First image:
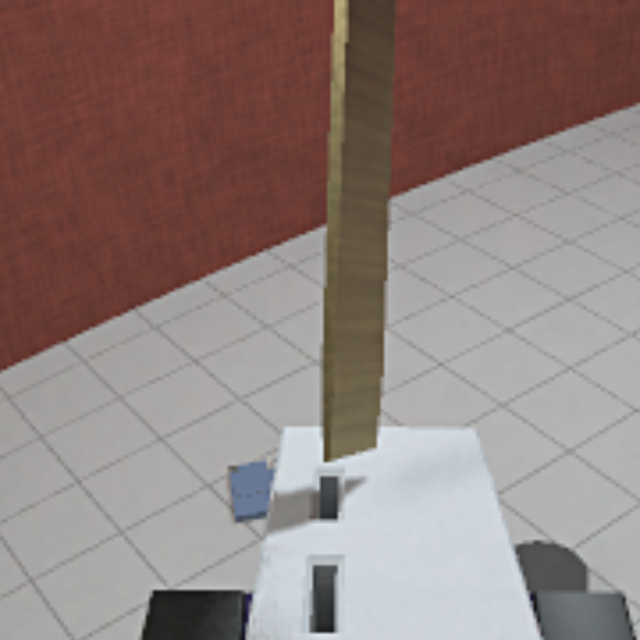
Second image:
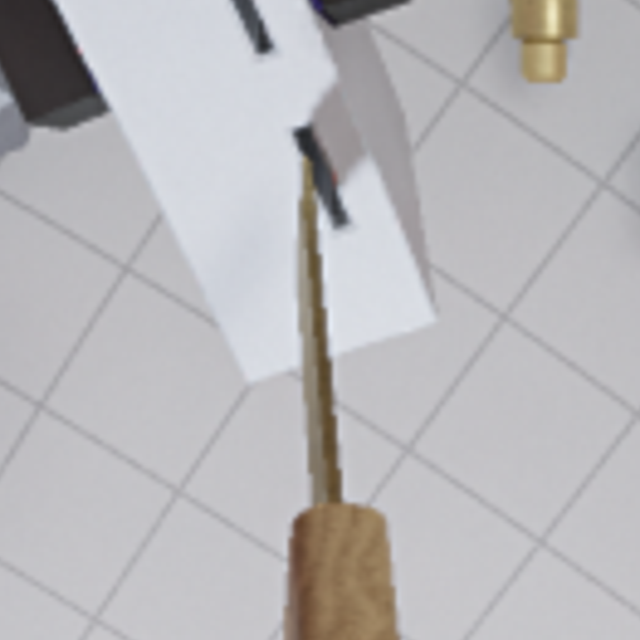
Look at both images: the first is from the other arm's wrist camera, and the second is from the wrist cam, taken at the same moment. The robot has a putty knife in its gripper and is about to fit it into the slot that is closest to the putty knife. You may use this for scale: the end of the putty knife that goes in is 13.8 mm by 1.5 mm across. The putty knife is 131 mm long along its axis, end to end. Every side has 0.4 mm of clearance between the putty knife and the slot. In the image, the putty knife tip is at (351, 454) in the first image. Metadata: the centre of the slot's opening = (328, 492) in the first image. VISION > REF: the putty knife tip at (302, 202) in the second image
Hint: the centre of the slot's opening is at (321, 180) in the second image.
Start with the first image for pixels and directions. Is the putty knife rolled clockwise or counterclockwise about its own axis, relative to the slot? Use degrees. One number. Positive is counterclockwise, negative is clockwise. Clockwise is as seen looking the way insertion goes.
-24
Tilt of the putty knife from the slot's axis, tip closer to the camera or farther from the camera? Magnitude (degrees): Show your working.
If it were straight, the putty knife would be seen about 70° from end-on
It's seen about 82° from end-on
Its rear end leans 82 - 70 = 12° farther from the camera, so its tip points closer to the camera
Final answer: Closer, 12 degrees
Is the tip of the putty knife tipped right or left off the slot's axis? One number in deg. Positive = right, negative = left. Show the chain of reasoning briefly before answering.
Tip at (351, 454)
30 mm back along its center line: (360, 190)
If it were straight, that would be at (352, 191)
The difference has a component of 8.6 px right
At about 9.18 px/mm, that's 8.6 / 9.18 = 0.9 mm
Its rear end leans asin(0.9 / 30) = 2° that way, so its tip points left
Final answer: -2
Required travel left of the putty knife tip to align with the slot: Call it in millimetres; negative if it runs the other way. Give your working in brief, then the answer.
Tip at (351, 454), slot at (328, 492)
Gap along the axis ≈ 4.7 mm
Pushed straight in, it lands at (350, 492)
Its miss has a component of 22.1 px right
Scale that way ≈ 8.65 px/mm
Offset = 22.1 / 8.65 = 2.6 mm
Final answer: 2.6
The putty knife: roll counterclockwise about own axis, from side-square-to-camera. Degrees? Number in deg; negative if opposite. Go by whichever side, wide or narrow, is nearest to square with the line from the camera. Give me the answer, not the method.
-24
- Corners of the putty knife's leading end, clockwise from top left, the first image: (323, 461), (370, 447), (376, 448), (329, 461)
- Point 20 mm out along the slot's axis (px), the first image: (328, 323)
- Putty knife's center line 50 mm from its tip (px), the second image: (325, 494)
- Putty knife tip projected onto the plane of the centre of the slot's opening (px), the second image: (302, 187)
